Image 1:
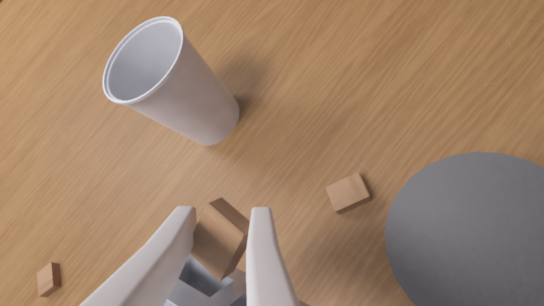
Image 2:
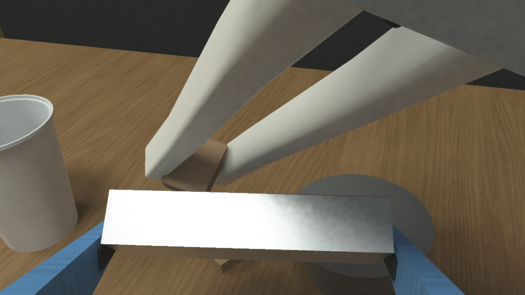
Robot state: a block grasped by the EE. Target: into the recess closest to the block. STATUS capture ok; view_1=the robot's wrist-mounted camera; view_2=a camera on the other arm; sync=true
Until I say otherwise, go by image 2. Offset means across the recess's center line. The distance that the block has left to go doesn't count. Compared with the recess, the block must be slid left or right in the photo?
Left
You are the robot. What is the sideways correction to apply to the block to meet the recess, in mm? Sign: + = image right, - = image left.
-2 mm
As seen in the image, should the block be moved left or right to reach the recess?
Left
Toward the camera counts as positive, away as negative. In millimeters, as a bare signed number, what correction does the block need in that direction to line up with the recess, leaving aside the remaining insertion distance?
3
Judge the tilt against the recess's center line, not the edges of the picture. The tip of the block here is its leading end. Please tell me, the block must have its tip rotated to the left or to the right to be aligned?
To the right.
